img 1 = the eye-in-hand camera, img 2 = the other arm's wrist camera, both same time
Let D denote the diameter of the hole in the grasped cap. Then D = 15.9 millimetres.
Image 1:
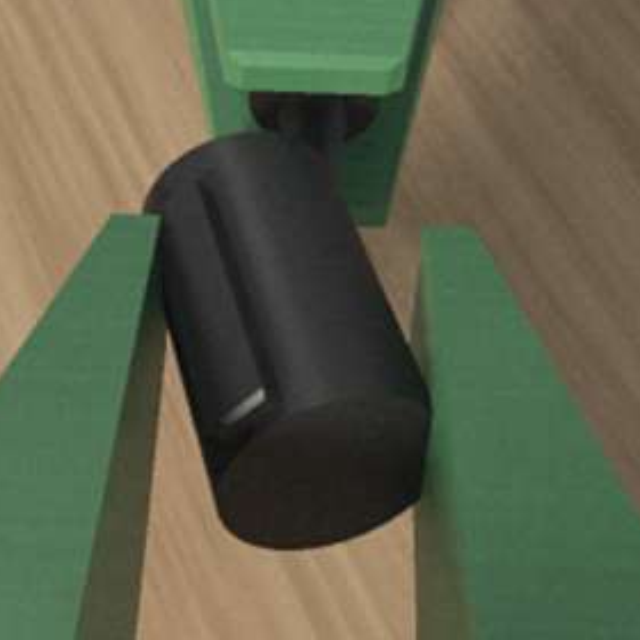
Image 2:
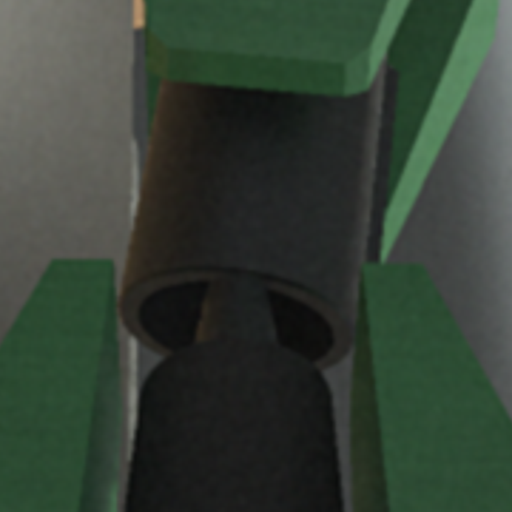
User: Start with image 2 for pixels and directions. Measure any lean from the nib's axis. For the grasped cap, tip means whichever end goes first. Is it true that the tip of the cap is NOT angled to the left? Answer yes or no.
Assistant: no
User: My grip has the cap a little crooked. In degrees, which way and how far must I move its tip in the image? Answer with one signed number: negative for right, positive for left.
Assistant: -7°
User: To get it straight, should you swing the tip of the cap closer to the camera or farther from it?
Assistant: closer
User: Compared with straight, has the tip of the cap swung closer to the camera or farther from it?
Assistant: farther
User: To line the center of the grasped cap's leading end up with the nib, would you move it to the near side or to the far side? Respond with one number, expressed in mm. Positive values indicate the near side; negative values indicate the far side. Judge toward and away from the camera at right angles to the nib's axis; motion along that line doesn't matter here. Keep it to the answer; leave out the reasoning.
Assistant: 7.2
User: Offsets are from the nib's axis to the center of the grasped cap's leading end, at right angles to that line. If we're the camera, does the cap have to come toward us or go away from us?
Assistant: toward us
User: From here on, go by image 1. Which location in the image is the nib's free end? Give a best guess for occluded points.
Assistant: (311, 184)
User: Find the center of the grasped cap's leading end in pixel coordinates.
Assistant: (237, 205)
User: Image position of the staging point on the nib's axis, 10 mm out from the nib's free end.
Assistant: (309, 265)
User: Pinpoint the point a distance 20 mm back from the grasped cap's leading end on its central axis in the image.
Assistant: (293, 362)
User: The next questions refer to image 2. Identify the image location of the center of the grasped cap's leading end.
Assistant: (235, 328)
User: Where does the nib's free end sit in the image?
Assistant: (237, 292)
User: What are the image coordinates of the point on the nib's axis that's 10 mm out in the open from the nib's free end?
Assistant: (238, 203)
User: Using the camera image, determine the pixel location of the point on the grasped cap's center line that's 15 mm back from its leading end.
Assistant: (259, 169)
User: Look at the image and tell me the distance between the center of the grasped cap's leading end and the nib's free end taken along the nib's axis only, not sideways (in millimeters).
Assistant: 3.1
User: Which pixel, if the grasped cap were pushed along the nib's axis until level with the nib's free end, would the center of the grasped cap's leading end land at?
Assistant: (235, 357)
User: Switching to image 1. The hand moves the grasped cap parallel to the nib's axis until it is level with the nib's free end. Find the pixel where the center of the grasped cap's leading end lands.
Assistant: (239, 181)
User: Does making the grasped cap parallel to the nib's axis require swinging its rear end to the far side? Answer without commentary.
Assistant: yes
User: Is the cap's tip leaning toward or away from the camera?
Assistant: It's leaning away from the camera.
